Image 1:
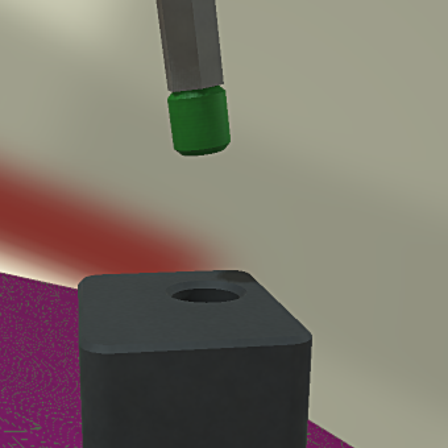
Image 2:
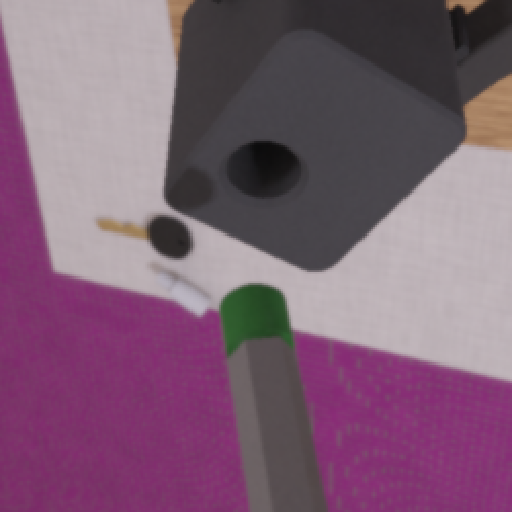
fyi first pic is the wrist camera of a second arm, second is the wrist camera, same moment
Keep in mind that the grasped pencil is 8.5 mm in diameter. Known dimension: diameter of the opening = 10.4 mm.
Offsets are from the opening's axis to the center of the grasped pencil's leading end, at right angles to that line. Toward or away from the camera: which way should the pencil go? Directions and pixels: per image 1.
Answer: Toward the camera
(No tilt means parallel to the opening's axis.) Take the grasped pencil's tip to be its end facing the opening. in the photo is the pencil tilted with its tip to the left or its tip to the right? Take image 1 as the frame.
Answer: right
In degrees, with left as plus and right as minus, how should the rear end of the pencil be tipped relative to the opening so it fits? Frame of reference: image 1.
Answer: -7°
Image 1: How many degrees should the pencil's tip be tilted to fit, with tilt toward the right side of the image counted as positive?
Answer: -7°
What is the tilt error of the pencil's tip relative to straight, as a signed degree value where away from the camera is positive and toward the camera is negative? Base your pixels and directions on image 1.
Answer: +6°
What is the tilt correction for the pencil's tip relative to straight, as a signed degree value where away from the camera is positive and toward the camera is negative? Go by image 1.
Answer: -6°
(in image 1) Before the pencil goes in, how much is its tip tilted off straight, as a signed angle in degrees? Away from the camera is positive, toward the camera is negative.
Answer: +6°
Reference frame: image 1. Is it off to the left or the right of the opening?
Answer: left
